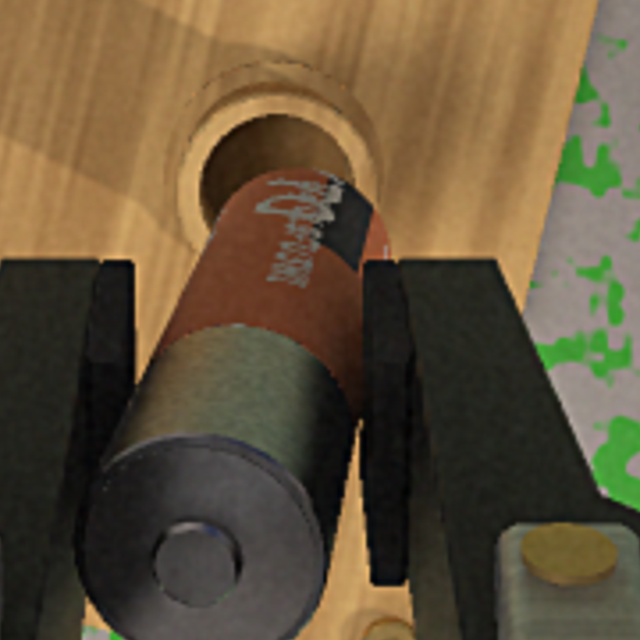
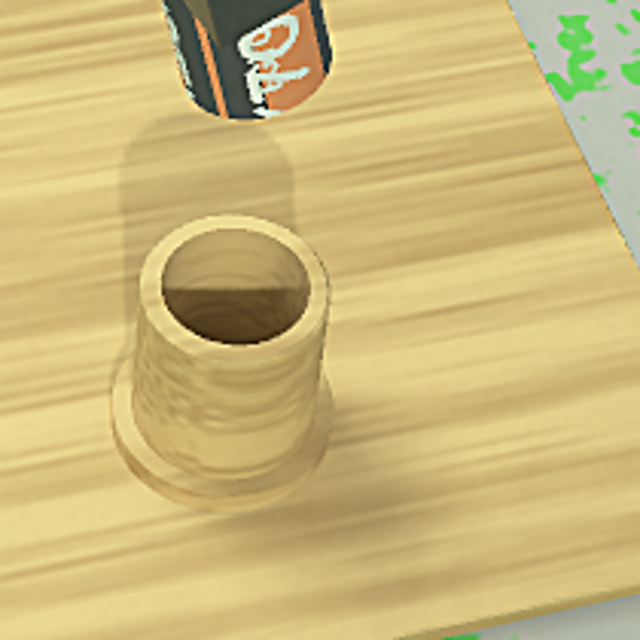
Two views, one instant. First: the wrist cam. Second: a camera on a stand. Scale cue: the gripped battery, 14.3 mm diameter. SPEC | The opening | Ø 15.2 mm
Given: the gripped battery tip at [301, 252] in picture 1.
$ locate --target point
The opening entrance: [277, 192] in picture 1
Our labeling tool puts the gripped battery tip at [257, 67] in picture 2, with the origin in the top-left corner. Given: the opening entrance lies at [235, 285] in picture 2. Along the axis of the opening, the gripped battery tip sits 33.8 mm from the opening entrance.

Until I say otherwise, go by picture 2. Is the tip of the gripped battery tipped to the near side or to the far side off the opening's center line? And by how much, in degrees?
0.4 degrees to the near side
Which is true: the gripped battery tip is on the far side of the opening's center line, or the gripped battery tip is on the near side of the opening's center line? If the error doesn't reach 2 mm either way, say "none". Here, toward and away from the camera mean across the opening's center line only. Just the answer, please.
none
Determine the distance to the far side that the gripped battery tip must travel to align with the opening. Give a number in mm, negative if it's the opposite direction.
+2
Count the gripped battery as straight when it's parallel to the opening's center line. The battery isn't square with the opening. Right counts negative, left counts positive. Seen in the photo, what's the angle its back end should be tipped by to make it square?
-14.0°
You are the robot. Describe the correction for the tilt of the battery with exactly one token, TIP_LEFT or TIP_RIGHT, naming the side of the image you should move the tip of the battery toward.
TIP_LEFT
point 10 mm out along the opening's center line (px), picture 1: [279, 204]
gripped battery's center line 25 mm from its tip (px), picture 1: [259, 376]
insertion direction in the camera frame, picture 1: [0.00, -0.01, 1.00]
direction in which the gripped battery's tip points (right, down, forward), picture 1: [0.14, -0.21, 0.97]
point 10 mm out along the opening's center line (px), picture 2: [242, 220]
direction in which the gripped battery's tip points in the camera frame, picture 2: [0.16, 0.75, 0.64]
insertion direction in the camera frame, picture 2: [-0.08, 0.74, 0.66]
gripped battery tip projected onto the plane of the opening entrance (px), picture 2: [233, 297]
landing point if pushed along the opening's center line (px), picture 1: [290, 203]
